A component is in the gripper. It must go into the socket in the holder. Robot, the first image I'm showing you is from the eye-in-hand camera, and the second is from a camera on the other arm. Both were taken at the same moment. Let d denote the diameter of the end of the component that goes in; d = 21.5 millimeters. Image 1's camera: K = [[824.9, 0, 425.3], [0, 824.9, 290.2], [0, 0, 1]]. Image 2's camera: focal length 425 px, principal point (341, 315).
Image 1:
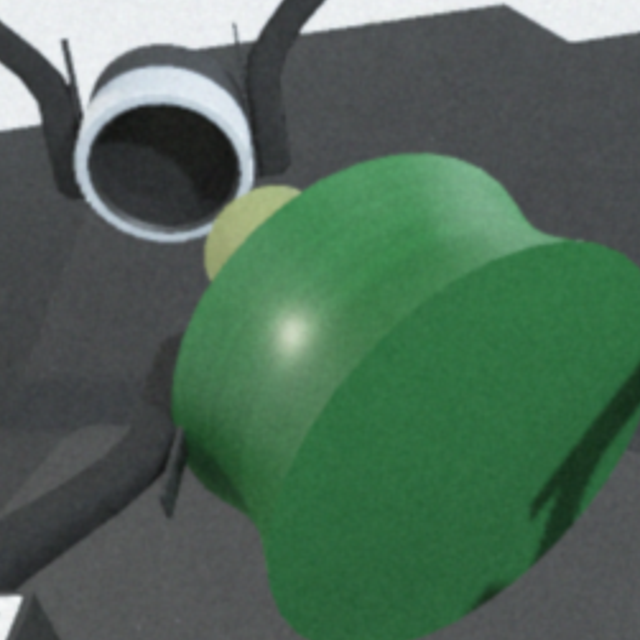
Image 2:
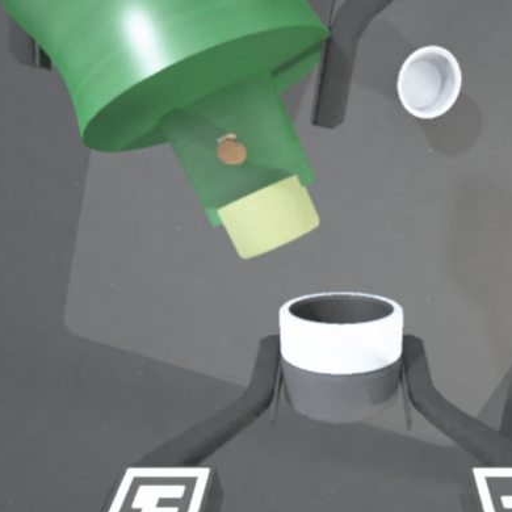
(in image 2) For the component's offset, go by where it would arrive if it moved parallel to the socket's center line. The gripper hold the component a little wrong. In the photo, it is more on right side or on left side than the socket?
Left side
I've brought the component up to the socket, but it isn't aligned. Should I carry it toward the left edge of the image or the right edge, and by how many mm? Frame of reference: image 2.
The right edge, 14.3 mm
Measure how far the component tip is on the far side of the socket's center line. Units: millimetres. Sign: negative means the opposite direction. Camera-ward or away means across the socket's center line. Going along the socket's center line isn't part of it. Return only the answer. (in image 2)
8.5
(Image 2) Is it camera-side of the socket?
No.
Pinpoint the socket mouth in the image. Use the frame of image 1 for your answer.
(166, 171)
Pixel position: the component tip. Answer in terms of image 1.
(263, 243)
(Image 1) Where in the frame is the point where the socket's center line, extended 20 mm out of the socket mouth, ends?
(161, 233)
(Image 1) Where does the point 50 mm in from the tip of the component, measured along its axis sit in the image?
(438, 411)
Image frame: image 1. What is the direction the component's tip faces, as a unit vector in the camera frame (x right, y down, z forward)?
[-0.58, -0.47, 0.67]
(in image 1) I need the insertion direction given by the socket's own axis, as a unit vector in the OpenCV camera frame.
[-0.21, -0.59, 0.78]
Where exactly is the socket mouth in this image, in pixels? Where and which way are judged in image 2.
(341, 307)
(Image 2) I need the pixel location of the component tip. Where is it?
(281, 240)
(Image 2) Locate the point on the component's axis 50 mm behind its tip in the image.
(179, 24)
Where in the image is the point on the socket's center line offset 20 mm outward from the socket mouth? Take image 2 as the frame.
(341, 223)
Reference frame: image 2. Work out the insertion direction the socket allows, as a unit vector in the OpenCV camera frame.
[0.00, 0.95, 0.30]
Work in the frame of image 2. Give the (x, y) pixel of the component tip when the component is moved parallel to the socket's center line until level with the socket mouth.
(283, 299)
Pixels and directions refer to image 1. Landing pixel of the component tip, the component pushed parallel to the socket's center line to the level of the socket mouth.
(258, 197)
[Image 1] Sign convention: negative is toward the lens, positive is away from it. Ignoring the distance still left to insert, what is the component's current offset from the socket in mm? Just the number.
5.0
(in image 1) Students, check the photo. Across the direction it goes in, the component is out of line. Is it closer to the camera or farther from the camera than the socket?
Farther
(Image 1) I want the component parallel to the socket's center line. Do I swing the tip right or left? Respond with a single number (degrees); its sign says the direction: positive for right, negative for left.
23
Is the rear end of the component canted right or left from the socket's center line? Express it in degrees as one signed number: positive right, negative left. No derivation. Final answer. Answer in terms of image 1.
23
